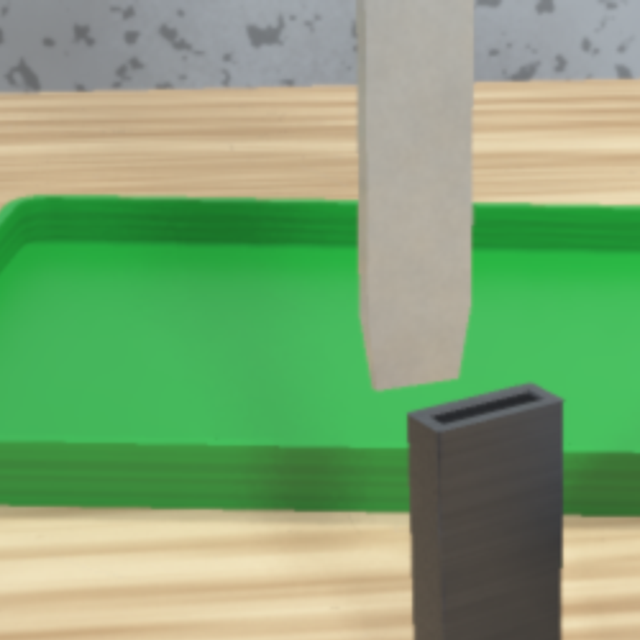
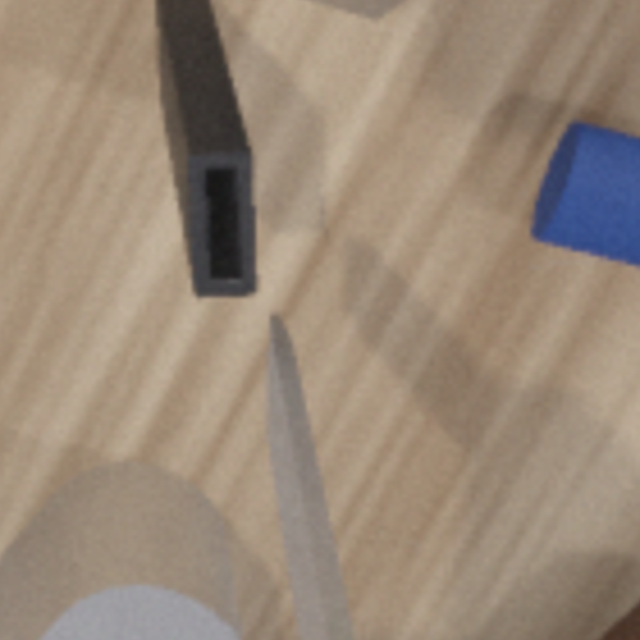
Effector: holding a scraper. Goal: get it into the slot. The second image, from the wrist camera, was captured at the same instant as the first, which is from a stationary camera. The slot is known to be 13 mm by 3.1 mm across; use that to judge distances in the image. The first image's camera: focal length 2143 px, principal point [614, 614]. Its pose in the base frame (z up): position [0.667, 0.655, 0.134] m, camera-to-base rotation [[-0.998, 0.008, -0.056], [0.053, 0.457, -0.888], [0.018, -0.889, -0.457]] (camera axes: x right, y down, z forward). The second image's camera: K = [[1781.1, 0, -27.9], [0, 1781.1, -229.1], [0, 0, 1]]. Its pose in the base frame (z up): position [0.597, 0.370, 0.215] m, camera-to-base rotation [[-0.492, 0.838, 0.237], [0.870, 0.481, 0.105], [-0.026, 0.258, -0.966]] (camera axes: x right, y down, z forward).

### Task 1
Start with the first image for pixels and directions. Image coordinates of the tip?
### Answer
[415, 383]
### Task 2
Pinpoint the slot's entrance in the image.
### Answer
[486, 406]
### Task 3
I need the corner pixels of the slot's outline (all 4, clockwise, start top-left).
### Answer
[428, 414], [526, 390], [542, 398], [443, 423]
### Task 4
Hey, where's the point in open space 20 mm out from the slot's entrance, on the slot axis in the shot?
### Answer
[484, 230]
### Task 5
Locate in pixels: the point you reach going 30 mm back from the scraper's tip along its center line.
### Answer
[415, 92]
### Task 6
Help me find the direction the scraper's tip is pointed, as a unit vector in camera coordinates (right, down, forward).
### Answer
[-0.04, 0.91, 0.40]
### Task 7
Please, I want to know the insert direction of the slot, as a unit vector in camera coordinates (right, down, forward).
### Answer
[-0.02, 0.89, 0.46]
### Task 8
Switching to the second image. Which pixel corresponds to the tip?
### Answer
[273, 355]
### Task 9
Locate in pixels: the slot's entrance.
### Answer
[223, 226]
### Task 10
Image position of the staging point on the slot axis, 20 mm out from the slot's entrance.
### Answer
[246, 333]
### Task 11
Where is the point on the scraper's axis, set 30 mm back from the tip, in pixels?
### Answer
[307, 540]
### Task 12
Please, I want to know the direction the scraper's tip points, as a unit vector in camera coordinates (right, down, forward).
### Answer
[0.07, -0.21, 0.98]
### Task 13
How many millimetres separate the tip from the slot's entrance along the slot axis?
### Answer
6.5 mm
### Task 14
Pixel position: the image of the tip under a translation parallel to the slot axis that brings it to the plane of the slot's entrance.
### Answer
[264, 320]
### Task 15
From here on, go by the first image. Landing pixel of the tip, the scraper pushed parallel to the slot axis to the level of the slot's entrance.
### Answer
[417, 440]
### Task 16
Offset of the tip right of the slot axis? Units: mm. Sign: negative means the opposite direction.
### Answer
-7.5
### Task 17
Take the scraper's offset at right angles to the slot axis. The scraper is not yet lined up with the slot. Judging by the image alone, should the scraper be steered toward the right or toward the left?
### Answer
Toward the right
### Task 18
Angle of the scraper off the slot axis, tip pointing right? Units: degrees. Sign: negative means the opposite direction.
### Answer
-1
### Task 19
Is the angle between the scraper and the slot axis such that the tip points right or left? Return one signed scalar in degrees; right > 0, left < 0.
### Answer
-1
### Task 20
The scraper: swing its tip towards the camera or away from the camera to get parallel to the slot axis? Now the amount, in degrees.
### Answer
Away, 3 degrees
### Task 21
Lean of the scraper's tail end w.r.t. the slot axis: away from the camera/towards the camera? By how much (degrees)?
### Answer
Away, 3 degrees
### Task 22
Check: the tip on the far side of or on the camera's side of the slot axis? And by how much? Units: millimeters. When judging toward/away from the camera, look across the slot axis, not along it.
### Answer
Camera's side, 9.5 mm
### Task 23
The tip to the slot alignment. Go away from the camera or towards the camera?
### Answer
Away
